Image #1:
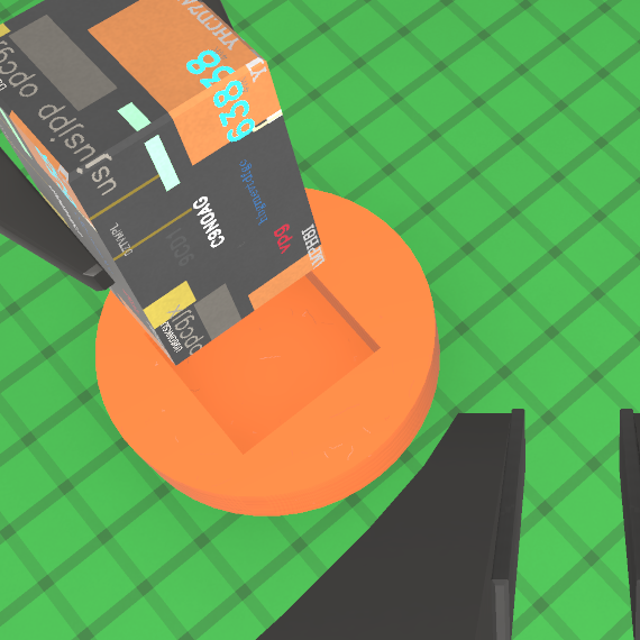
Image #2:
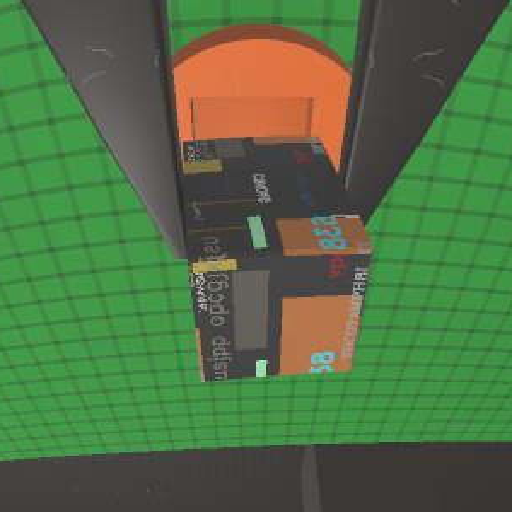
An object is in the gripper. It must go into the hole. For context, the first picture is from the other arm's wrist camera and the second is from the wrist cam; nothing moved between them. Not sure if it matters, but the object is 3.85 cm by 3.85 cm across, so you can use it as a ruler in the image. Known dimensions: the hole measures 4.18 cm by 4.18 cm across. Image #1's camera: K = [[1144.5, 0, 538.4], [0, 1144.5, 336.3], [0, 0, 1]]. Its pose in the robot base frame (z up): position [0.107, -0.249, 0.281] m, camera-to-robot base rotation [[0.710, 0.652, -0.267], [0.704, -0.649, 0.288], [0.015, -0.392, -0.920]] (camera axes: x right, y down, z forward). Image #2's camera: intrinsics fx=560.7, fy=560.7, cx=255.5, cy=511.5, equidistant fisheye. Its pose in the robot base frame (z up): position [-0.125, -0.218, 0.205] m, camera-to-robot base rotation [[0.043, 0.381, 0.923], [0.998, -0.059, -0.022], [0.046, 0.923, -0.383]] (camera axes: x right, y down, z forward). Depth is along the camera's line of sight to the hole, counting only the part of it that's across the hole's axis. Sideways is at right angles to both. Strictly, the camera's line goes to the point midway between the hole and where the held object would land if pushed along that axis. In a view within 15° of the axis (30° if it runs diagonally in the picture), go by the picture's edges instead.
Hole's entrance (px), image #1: (262, 340)
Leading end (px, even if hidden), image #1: (202, 258)
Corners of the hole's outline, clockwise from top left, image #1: (143, 333), (279, 235), (380, 347), (243, 454)
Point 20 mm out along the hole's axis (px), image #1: (244, 307)
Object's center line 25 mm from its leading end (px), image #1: (169, 187)
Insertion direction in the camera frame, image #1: [-0.01, 0.39, 0.92]
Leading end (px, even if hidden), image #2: (250, 190)
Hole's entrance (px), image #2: (251, 145)
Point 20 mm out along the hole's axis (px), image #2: (253, 173)
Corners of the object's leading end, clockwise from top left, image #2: (186, 142), (314, 136), (306, 236), (194, 243)
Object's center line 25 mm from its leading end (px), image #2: (260, 233)
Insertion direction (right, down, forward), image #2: [-0.05, -0.92, 0.38]
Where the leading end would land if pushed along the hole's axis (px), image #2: (246, 132)
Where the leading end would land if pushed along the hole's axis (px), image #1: (242, 329)
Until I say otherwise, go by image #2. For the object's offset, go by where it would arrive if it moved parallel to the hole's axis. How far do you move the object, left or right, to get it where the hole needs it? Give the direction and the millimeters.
1.4 mm right
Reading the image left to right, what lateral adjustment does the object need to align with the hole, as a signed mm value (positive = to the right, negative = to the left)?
+1.4 mm
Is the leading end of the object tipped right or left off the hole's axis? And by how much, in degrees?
4° left
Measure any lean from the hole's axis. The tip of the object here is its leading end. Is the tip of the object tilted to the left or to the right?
The tip is tilted to the left.
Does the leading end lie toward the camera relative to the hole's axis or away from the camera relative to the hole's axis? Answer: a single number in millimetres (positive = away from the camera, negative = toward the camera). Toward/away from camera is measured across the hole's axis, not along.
-5.8
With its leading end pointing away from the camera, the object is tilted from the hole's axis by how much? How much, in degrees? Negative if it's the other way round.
6
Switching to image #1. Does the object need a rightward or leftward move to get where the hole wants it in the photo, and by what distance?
Rightward, 2.8 mm
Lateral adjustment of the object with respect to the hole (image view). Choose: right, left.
Right
